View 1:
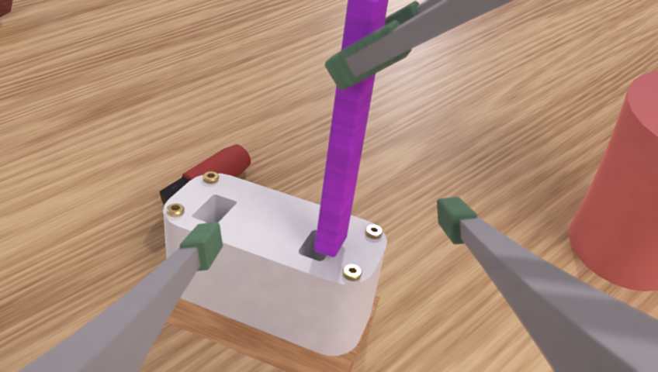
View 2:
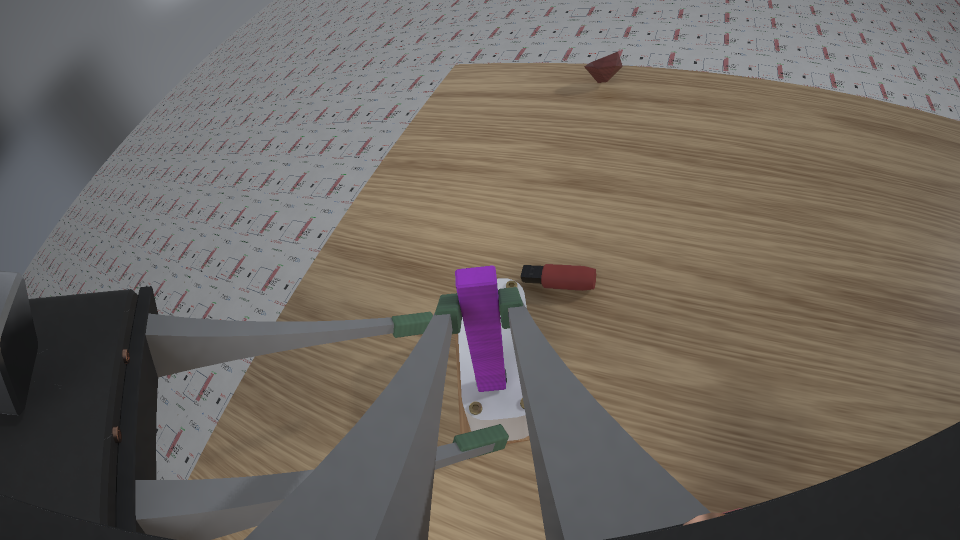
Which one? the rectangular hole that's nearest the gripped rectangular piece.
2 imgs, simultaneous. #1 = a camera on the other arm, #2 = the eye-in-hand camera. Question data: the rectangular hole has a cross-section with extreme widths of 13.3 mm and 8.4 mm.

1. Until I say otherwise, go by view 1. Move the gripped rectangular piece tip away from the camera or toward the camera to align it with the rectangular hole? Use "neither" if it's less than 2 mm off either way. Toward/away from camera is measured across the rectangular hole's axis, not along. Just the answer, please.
neither

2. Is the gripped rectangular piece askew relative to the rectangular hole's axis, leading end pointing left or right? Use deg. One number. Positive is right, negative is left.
0

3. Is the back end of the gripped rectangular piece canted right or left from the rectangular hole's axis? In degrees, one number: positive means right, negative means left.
0

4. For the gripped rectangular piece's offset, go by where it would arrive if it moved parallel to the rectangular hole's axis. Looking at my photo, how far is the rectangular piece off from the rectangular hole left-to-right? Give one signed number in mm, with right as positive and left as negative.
+3.9 mm

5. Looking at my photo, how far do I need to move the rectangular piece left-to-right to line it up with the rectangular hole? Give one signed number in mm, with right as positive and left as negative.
-3.9 mm

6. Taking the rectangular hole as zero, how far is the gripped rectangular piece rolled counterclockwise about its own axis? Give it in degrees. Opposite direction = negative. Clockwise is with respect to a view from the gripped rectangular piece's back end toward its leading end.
0

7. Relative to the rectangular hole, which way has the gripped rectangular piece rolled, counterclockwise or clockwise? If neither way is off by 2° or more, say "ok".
ok
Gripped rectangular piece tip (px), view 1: (330,244)
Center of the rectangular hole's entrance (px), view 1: (317,244)
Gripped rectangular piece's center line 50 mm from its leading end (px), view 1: (354,93)
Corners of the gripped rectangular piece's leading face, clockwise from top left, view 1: (328,231), (345,237), (333,257), (315,251)
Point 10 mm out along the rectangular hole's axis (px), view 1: (321,219)
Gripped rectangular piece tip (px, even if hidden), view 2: (491,384)
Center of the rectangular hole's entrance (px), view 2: (490,377)
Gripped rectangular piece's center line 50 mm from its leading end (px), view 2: (482,321)
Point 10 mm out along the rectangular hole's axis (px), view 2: (489,367)
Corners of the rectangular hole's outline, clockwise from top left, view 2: (474,369), (505,366), (507,384), (475,387)
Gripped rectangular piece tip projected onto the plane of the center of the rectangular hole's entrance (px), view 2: (491,385)
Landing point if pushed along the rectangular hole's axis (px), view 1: (330,248)
